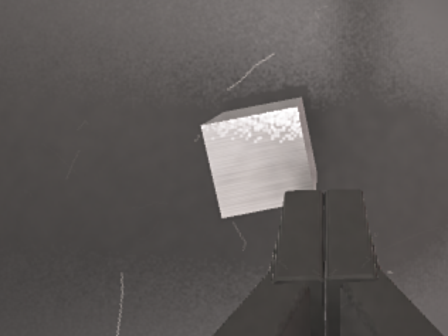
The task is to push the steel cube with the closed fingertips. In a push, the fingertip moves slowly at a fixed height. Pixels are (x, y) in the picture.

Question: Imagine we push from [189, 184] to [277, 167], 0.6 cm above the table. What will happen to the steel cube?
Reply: It slides, and turns counterclockwise by about 25° (seen from above).
